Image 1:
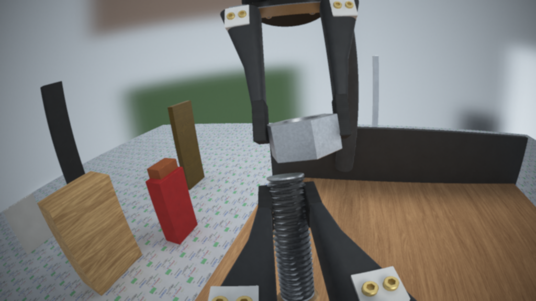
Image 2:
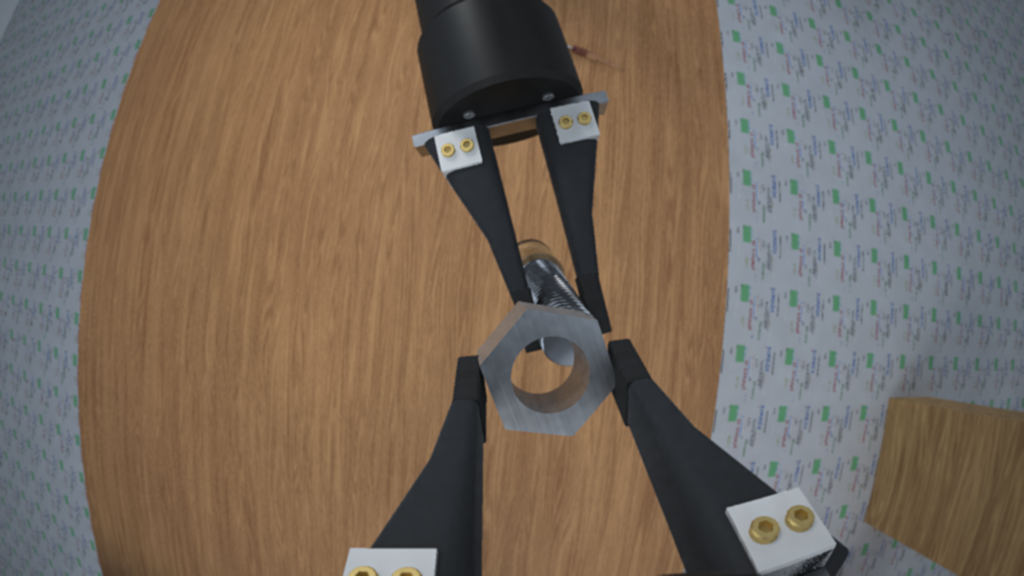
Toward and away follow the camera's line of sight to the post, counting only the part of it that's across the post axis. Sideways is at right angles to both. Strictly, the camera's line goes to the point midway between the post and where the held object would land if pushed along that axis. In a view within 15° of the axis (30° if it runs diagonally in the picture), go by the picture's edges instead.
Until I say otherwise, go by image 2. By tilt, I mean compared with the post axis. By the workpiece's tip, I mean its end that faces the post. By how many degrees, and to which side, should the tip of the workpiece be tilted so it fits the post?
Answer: 6° to the right
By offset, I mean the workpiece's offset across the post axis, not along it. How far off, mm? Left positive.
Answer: 13.5 mm
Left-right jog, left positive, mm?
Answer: -13.5 mm
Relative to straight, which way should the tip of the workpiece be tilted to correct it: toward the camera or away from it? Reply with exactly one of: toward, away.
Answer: toward
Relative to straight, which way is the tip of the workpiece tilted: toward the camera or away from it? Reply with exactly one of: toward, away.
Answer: away
